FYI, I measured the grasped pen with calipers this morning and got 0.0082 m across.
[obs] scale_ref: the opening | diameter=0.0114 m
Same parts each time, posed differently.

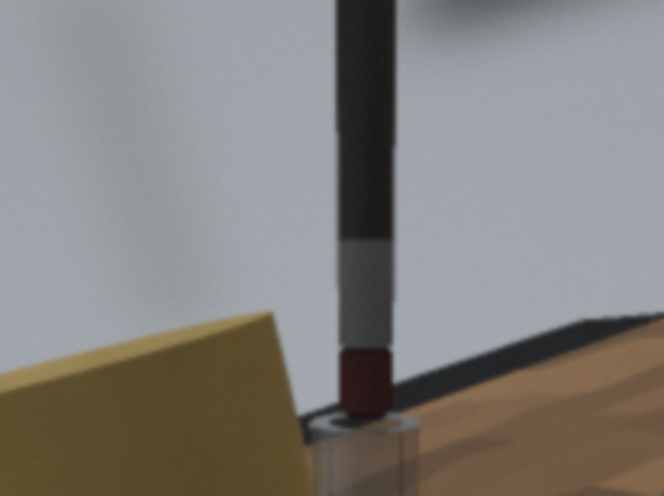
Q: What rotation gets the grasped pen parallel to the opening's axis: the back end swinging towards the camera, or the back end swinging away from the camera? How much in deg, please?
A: 0 degrees

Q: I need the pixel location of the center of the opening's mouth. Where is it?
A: (365, 422)

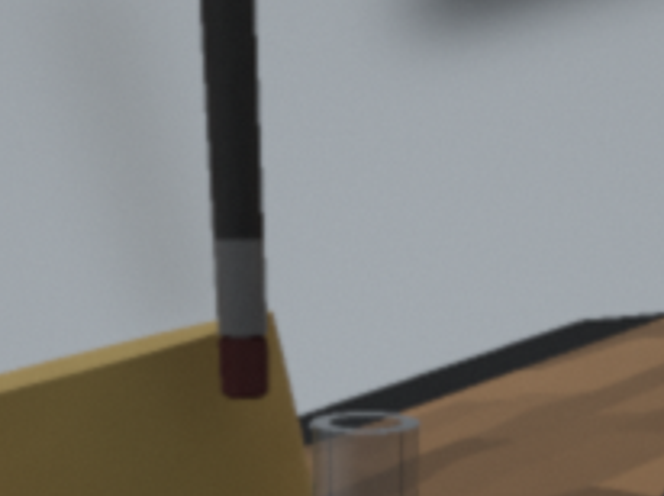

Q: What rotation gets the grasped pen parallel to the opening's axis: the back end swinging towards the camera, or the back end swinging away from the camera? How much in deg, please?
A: 0 degrees

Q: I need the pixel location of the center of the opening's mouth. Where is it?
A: (365, 422)

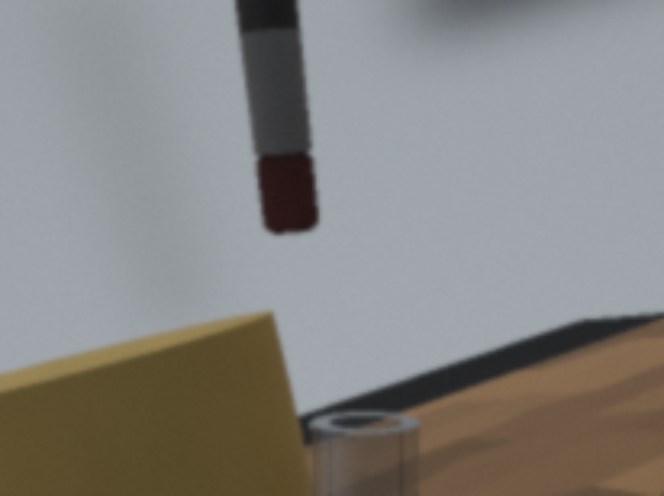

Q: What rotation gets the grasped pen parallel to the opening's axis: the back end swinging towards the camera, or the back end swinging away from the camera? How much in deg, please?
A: 7 degrees away

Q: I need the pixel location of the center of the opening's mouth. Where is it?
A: (365, 422)
